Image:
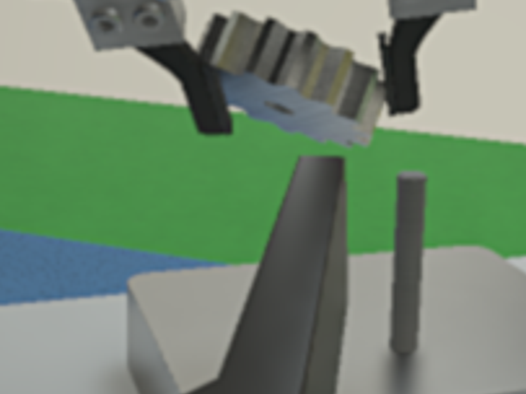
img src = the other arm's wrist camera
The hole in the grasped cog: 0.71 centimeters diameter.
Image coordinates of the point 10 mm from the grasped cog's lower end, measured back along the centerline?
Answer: [295, 66]
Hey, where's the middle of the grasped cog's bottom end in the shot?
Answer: [279, 108]
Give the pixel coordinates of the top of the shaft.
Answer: [412, 173]
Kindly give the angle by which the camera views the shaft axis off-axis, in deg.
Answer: 77
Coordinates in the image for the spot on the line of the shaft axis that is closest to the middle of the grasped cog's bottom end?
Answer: [415, 113]
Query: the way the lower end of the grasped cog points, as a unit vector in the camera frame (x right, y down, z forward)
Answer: [-0.32, 0.91, -0.28]
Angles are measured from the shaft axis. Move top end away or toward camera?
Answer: toward
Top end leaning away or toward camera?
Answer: away
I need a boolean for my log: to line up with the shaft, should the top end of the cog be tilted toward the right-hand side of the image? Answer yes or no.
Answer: no
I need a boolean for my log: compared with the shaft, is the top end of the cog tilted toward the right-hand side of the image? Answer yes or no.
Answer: yes
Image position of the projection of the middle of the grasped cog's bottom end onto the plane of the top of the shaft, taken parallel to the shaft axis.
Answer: [277, 168]
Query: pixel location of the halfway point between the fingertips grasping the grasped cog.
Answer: [310, 120]
